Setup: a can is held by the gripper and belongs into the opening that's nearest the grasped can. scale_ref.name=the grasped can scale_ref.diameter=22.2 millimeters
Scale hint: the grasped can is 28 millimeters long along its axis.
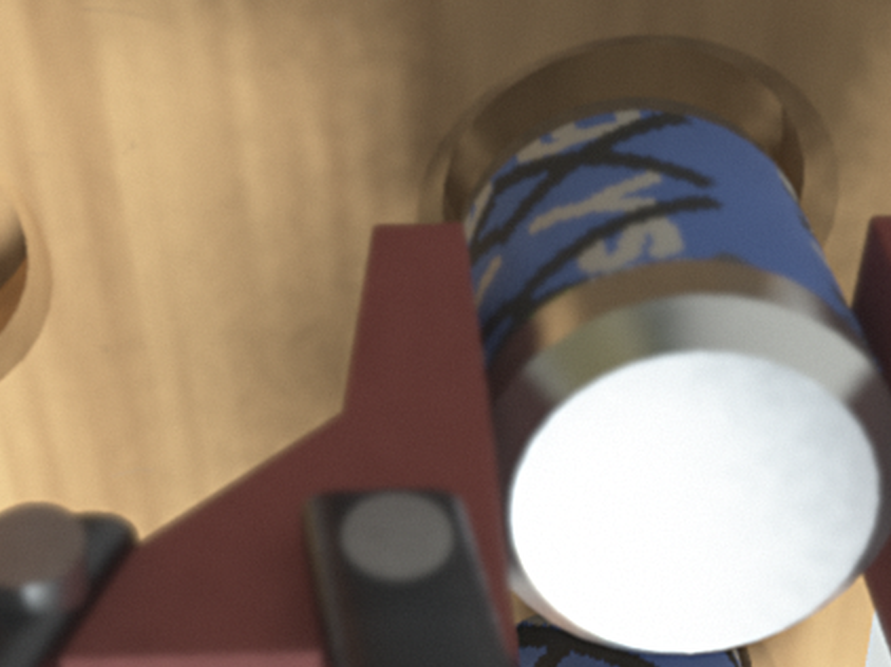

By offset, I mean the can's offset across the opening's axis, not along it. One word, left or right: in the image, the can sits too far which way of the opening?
left

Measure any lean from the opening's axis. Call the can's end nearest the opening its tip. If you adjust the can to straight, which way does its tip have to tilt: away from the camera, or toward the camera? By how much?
Toward the camera, 11 degrees
